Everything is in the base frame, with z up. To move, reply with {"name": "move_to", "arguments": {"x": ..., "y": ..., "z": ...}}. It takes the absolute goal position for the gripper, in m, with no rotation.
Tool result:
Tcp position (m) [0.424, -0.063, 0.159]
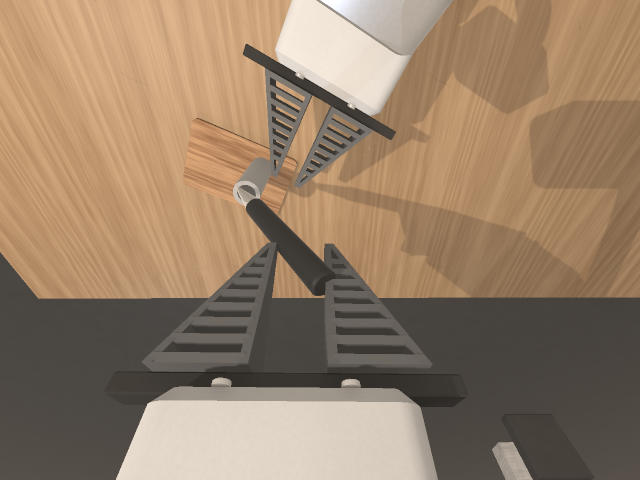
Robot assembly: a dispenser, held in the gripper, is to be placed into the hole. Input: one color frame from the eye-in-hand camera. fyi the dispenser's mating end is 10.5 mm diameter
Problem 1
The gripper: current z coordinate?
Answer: 0.159
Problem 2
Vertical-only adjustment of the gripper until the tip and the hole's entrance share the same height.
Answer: {"name": "move_to", "arguments": {"x": 0.424, "y": -0.063, "z": 0.157}}
